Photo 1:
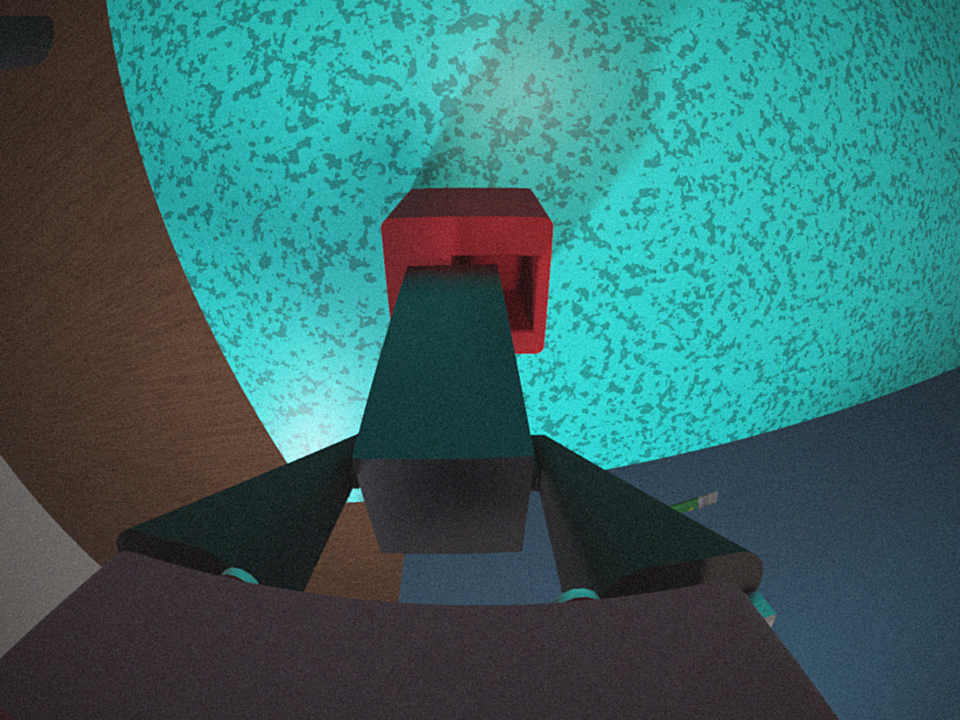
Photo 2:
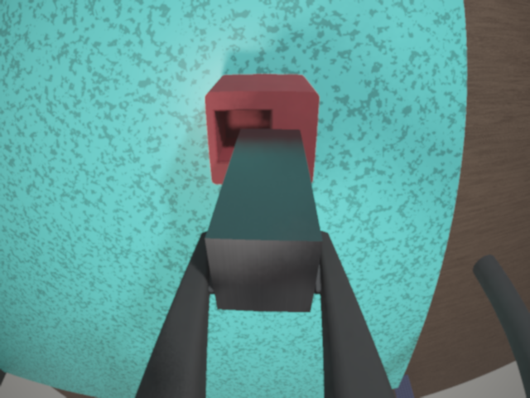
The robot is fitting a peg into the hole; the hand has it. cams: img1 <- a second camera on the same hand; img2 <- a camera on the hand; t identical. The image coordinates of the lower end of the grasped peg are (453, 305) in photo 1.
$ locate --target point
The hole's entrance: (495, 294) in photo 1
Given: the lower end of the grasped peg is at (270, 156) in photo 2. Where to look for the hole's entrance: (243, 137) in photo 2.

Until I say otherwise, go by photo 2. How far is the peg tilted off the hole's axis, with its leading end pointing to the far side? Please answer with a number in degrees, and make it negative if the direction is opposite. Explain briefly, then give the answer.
Leading end at (270, 156)
50 mm back along its center line: (268, 197)
If it were straight, that would be at (271, 198)
The difference has a component of 0.6 px to the near side
At about 1.74 px/mm, that's 0.6 / 1.74 = 0.3 mm
Its back end leans asin(0.3 / 50) = 0° that way
Final answer: 0
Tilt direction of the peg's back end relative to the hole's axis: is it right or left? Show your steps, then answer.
Leading end at (270, 156)
50 mm back along its center line: (268, 197)
If it were straight, that would be at (271, 198)
The difference has a component of 3.8 px left
At about 2.04 px/mm, that's 3.8 / 2.04 = 1.9 mm
Its back end leans asin(1.9 / 50) = 2° that way, so its leading end points right
Final answer: left
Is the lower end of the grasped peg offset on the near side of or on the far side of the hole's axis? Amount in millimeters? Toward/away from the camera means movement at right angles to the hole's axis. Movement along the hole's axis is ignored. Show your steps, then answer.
Photo 2: leading end at (270, 156), hole at (243, 137)
Photo 1: leading end at (453, 305), hole at (495, 294)
Let g be the gap along the axis, d the offset away from photo 2's camera, and s the offset to the right in photo 2
s ≈ 18.7 mm
In photo 2 it looks 8.6 mm out along the axis: 0.36 g + 0.93 d - 0.12 s = 8.6
In photo 1 it looks 2.9 mm out along the axis: 0.41 g - 0.9 d - 0.15 s = 2.9
Solving: g = 21.4 mm, d = 3.4 mm
Final answer: 3.4 mm to the far side
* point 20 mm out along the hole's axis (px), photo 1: (496, 313)
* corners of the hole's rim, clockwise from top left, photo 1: (453, 256), (538, 256), (533, 330), (455, 330)
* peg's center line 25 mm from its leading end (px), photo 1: (452, 334)
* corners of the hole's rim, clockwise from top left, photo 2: (214, 111), (271, 110), (270, 162), (217, 162)
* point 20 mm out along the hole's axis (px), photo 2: (241, 148)
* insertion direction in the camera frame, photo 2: [0.00, -0.54, 0.84]
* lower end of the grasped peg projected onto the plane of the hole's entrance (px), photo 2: (269, 143)
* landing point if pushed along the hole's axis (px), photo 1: (455, 285)
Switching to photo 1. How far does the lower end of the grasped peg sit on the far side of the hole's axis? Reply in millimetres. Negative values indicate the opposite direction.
-4.3
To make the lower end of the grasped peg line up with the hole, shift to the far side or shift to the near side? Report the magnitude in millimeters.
4.3 mm to the far side
